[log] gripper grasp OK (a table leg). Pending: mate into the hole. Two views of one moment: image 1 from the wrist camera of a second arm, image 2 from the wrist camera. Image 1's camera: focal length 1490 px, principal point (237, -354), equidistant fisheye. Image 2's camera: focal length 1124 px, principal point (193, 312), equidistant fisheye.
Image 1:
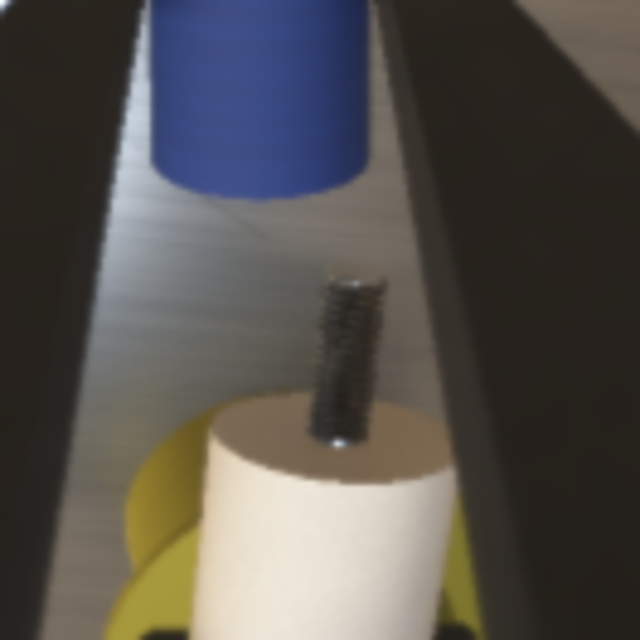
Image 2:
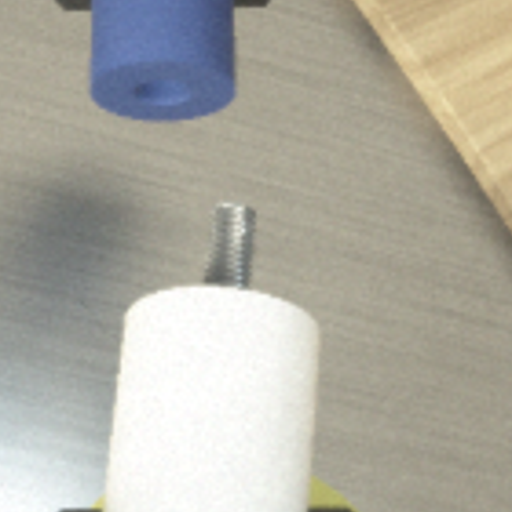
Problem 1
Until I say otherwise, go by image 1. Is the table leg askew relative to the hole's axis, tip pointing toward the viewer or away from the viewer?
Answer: Away
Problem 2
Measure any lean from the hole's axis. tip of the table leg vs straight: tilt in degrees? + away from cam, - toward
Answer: +11°
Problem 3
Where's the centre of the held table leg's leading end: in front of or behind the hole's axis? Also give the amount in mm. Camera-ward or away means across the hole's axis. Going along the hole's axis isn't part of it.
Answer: 6.2 mm behind
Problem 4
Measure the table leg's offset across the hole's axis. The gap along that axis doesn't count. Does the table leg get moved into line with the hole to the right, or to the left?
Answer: left
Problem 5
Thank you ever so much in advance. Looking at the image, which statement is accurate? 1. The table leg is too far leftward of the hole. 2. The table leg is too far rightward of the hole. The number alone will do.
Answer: 2
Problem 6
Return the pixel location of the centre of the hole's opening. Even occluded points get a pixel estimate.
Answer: (260, 157)
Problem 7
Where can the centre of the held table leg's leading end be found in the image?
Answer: (357, 272)
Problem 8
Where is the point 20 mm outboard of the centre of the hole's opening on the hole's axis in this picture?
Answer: (261, 363)
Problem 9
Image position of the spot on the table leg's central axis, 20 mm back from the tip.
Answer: (332, 472)
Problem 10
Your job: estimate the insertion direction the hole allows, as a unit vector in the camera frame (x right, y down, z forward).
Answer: [-0.01, -1.00, -0.04]
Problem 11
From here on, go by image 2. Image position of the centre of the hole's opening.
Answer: (162, 92)
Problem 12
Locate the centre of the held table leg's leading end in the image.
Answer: (233, 212)
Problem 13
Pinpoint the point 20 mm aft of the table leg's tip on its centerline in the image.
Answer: (220, 359)
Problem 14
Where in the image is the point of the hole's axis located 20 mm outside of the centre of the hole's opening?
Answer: (163, 246)
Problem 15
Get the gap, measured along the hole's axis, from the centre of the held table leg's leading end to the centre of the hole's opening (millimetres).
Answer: 13.9
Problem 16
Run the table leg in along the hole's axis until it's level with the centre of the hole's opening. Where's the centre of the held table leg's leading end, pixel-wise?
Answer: (231, 111)
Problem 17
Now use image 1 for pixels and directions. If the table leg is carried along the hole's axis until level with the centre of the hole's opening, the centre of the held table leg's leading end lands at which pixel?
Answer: (359, 131)
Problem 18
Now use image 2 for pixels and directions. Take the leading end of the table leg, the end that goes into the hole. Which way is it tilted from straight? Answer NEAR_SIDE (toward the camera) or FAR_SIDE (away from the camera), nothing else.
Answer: FAR_SIDE
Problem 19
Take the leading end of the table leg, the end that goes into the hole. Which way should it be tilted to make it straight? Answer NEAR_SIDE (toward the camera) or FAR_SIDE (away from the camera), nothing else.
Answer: NEAR_SIDE
